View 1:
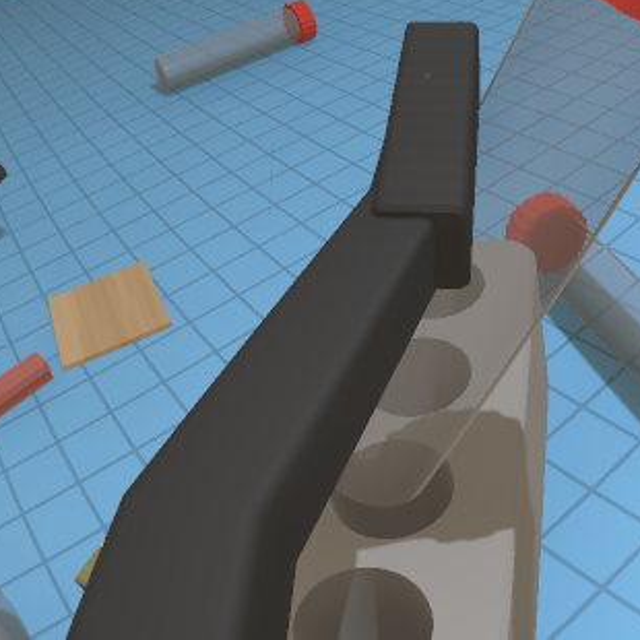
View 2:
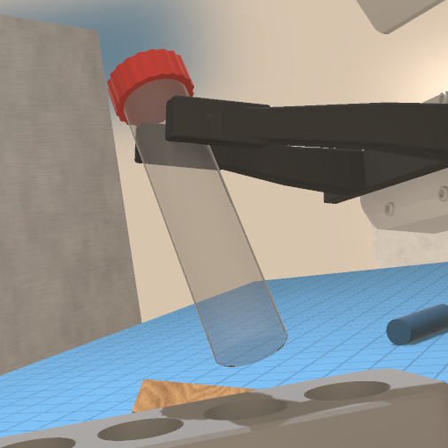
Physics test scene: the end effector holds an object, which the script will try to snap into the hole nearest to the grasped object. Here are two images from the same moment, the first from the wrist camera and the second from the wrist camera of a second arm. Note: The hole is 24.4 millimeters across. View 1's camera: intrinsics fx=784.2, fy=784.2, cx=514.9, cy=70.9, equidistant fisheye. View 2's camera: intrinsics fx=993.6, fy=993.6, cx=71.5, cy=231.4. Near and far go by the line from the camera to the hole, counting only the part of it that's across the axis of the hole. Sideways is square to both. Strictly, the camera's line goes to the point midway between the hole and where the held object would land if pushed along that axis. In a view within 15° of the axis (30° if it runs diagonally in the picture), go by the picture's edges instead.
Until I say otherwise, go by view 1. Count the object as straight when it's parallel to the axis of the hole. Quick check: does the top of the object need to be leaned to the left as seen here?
Yes.
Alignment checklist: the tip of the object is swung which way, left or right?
left
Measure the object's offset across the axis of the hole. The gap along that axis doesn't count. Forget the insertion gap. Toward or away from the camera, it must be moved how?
Away from the camera
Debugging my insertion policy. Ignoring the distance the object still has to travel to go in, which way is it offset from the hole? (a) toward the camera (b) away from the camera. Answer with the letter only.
a
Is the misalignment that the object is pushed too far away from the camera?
No
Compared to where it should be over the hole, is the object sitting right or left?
left
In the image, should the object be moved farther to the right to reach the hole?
Yes
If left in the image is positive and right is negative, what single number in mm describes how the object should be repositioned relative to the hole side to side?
-2.1 mm
